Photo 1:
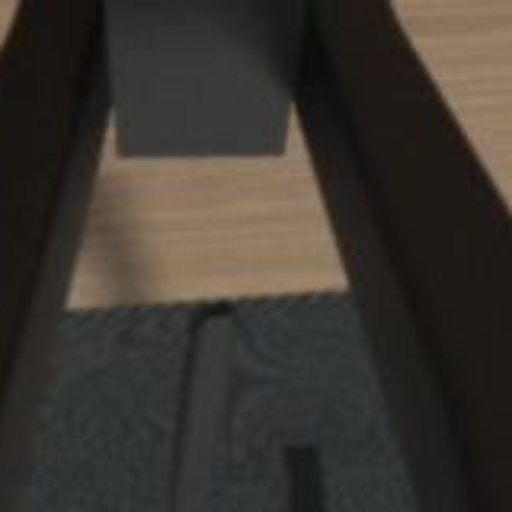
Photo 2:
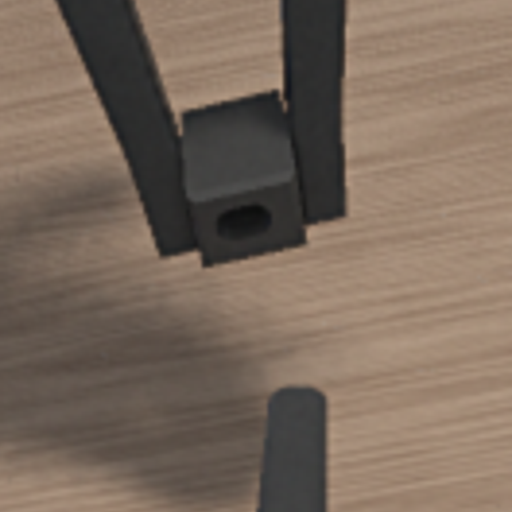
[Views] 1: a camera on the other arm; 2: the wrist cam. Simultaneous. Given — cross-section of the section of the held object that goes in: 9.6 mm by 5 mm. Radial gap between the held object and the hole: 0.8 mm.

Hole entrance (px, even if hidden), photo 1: (192, 115)
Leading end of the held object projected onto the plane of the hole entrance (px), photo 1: (232, 113)
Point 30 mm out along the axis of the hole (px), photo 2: (253, 299)
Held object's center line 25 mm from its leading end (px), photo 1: (205, 390)

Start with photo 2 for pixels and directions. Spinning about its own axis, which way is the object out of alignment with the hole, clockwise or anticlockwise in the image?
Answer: It's out clockwise.

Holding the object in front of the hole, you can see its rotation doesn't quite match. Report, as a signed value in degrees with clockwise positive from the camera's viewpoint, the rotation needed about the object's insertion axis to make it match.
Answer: -12.0 degrees
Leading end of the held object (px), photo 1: (217, 310)

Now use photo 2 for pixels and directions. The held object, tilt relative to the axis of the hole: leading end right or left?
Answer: Right

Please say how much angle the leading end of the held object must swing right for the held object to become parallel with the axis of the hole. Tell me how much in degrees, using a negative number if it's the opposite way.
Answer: -4.8

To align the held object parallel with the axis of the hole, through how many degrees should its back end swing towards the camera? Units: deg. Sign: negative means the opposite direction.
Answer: -12.7
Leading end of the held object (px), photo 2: (298, 394)
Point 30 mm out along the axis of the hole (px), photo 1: (189, 223)

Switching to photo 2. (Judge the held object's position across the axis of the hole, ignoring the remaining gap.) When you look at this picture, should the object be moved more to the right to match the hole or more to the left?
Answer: left

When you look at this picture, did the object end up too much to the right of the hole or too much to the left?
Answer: right
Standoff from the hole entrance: 62.5 mm
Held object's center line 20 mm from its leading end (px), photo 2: (295, 443)
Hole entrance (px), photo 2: (243, 222)
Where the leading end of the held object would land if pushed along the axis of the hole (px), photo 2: (270, 218)
